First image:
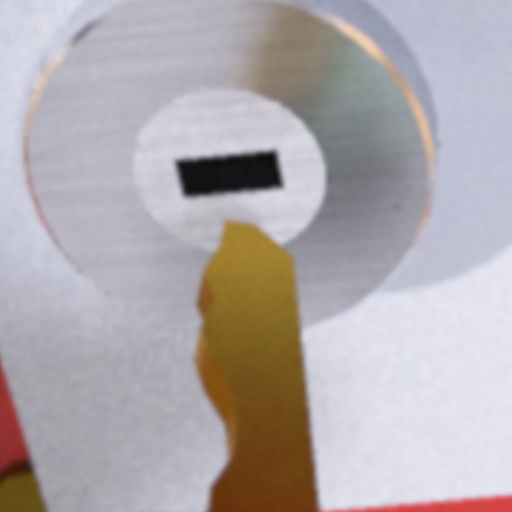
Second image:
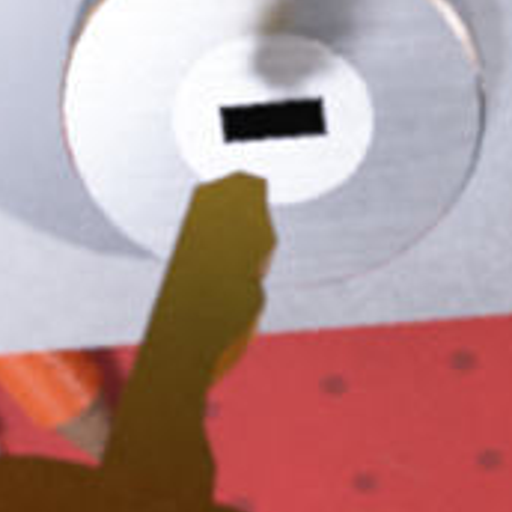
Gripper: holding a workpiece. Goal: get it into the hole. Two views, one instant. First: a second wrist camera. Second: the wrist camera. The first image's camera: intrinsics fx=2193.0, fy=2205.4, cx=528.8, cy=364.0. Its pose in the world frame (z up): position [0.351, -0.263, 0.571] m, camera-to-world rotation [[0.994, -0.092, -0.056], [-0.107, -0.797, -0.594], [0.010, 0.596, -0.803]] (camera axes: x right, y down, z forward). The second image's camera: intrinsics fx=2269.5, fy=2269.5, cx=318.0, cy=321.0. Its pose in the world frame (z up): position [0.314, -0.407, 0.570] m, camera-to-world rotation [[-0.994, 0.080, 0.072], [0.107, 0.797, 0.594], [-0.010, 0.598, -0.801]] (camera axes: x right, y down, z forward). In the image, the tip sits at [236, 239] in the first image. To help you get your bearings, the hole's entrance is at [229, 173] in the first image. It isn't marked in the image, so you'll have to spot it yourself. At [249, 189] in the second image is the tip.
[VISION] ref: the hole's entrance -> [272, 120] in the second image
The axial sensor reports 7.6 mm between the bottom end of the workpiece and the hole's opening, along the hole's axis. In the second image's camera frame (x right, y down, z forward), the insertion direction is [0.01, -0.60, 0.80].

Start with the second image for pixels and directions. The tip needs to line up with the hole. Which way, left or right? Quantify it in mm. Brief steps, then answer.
Tip at [249, 189], hole at [272, 120]
Gap along the axis ≈ 7.6 mm
Pushed straight in, it lands at [253, 121]
Its miss has a component of 19.3 px left
Scale that way ≈ 16.31 px/mm
Offset = 19.3 / 16.31 = 1.2 mm
Answer: right, 1.2 mm
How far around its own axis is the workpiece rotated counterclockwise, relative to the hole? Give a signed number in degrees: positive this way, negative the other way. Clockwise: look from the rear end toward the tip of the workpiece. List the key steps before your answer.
Across its tip, its midline runs from [234, 185] to [264, 194]
Matched to the hole, that would run from [233, 189] to [264, 189]
So it's rolled about 21° clockwise
Answer: -21
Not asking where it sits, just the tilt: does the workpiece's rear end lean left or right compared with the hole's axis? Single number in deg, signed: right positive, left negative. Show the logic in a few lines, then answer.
Tip at [249, 189]
20 mm back along its center line: [183, 401]
If it were straight, that would be at [235, 403]
The difference has a component of 52.0 px left
At about 19.38 px/mm, that's 52.0 / 19.38 = 2.7 mm
Its rear end leans asin(2.7 / 20) = 8° that way, so its tip points right
Answer: -8
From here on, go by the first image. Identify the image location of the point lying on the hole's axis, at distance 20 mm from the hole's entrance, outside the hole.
[194, 362]
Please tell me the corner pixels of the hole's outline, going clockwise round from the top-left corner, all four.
[173, 158], [277, 148], [285, 188], [183, 198]
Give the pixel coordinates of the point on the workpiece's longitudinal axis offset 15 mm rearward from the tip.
[247, 387]
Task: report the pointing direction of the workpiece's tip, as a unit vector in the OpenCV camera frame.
[-0.14, -0.59, 0.79]
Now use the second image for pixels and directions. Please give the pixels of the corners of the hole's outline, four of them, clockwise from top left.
[216, 104], [324, 95], [329, 136], [222, 145]
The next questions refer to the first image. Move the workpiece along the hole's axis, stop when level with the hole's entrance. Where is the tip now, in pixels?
[248, 172]
